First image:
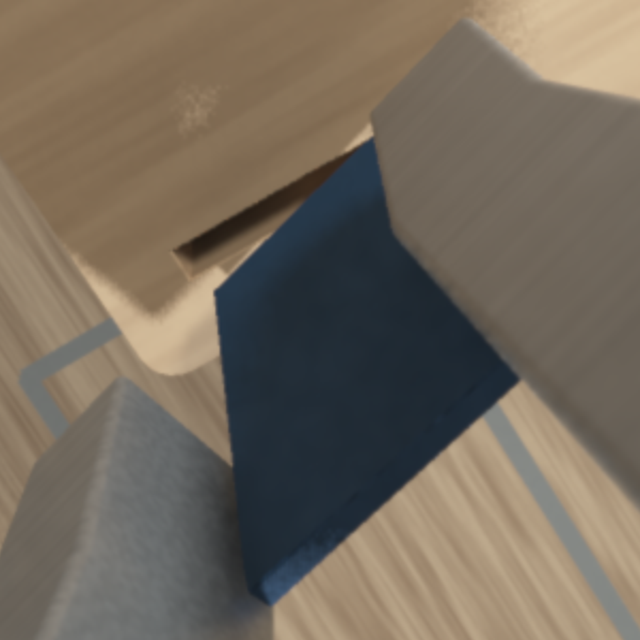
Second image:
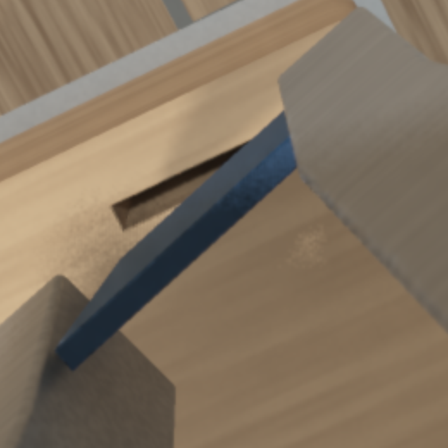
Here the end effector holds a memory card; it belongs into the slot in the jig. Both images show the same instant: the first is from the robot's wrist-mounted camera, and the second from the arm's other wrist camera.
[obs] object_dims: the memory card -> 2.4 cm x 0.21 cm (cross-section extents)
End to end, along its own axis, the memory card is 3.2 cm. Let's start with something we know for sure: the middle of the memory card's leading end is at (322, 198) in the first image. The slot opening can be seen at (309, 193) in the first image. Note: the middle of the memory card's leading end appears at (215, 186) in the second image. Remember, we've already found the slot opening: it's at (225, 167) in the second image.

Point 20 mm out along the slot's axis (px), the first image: (323, 308)
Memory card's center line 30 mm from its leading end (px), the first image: (386, 458)
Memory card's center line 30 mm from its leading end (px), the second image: (184, 248)
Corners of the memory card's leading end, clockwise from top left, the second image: (120, 258), (296, 98), (310, 113), (134, 274)
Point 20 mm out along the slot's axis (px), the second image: (223, 235)
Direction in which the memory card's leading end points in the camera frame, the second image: [0.10, 0.07, 0.99]
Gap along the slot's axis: 3.4 mm
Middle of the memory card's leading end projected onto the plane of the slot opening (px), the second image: (215, 176)
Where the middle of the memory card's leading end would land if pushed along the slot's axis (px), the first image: (320, 182)
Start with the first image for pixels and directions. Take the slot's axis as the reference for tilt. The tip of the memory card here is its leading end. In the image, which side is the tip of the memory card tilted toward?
Left
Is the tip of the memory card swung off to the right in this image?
No.
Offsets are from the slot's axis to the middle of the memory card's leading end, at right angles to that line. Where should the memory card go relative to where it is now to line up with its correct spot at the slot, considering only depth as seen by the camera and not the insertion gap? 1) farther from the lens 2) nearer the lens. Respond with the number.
1
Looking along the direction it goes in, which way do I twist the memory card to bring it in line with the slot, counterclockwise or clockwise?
Twist it 17° clockwise.
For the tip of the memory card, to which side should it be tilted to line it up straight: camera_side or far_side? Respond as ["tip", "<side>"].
["tip", "far_side"]
